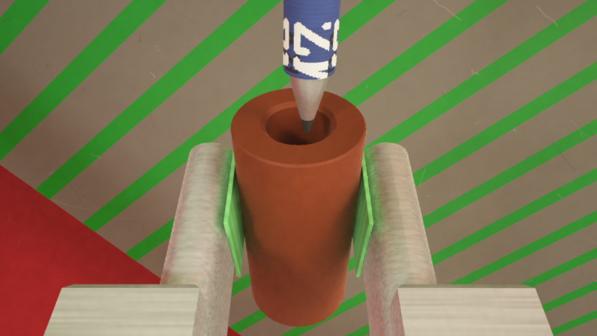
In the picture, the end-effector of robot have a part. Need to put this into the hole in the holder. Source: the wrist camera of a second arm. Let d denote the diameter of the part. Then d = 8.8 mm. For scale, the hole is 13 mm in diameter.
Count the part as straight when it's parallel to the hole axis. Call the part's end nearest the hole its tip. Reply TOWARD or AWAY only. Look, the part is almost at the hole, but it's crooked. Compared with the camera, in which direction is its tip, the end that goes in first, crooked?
TOWARD
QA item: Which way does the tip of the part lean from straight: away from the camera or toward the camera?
The tip leans 5° toward the camera.
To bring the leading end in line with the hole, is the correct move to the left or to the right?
left
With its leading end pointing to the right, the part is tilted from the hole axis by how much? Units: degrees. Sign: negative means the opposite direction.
-1
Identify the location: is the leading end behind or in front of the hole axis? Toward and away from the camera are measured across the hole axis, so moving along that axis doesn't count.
in front
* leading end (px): (306, 131)
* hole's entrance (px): (298, 121)
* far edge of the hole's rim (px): (298, 103)
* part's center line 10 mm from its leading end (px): (308, 82)
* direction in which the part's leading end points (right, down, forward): [-0.02, 0.80, 0.59]
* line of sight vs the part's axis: 59 deg
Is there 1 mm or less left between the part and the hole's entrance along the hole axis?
yes
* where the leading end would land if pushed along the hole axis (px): (306, 132)
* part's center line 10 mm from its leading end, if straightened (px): (307, 84)
